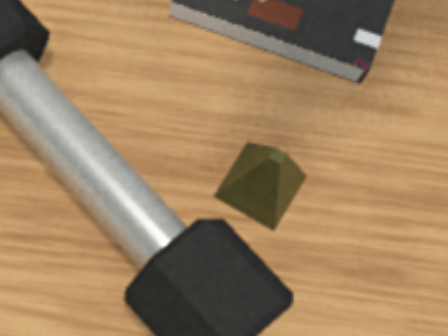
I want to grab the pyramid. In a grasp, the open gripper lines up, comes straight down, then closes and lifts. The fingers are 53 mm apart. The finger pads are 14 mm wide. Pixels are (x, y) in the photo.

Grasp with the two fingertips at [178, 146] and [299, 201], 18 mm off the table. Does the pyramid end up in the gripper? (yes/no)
yes
